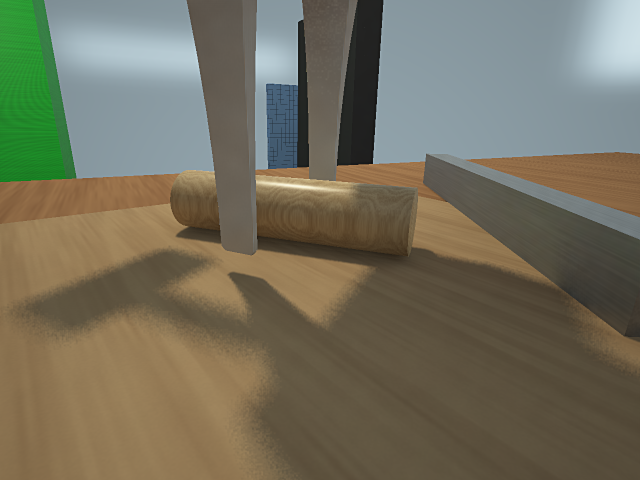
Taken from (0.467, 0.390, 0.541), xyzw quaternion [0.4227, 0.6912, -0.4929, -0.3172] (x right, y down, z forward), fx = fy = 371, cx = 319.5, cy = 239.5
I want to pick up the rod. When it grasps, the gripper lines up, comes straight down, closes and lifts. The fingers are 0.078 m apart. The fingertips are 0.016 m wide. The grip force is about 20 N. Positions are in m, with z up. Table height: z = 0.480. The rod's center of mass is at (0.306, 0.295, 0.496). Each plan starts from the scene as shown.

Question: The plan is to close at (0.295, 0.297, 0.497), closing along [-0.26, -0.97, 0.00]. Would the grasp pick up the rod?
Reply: No.

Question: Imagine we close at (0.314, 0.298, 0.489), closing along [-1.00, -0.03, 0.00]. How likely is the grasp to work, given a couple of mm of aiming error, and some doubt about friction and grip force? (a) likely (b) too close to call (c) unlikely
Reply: a

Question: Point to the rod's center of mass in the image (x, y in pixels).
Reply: (290, 209)

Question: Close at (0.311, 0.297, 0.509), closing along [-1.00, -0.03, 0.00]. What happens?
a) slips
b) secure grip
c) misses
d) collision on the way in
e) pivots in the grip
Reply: a

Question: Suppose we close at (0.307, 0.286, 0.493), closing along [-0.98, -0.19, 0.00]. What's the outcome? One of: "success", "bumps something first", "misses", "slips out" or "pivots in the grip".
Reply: success

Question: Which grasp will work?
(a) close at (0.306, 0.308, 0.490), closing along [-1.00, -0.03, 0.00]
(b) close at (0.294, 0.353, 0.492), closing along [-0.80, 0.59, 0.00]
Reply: (a)

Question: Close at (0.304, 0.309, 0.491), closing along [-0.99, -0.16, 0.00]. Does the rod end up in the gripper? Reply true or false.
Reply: true

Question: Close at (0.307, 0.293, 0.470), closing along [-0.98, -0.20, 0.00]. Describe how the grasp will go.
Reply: A finger hits the table on the way in.

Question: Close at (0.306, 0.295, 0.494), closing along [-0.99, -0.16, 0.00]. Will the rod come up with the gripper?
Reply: Yes.

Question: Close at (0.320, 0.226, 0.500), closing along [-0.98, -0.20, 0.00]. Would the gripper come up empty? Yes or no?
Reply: Yes
